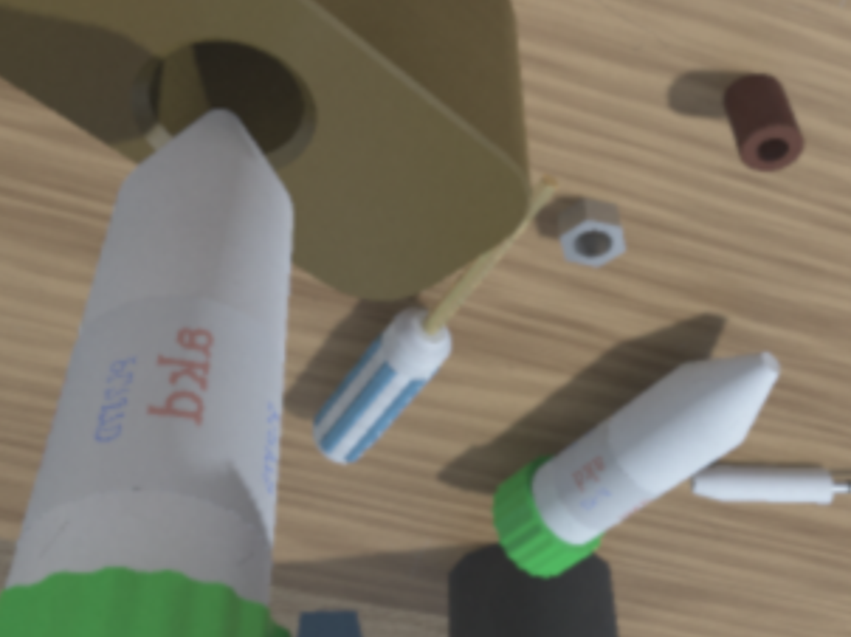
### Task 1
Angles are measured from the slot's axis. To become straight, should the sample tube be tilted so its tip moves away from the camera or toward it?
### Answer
It should be tilted so its tip moves toward the camera.
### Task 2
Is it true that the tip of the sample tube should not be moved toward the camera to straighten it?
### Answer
No
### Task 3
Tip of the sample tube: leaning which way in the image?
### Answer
Left
